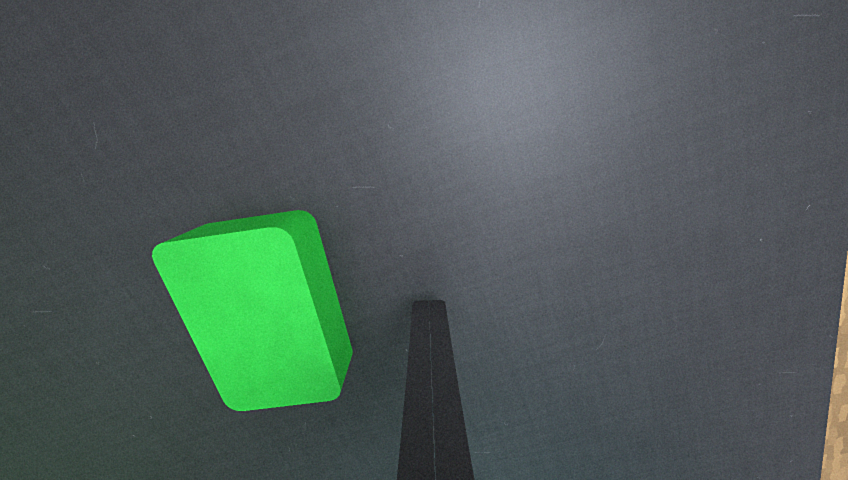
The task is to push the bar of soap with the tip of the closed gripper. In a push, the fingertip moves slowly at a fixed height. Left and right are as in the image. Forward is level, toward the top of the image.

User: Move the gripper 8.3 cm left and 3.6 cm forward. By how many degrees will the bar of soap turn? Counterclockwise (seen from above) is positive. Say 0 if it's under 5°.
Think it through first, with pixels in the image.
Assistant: The push goes from [428, 303] to [220, 226].
In the image, it goes mostly left.
The center of mass is at [269, 313]. Projected to the push's height, it's at [274, 307].
The push's line passes above the center of mass.
Pushing left, above the center of mass, turns it counterclockwise.
Answer: 41
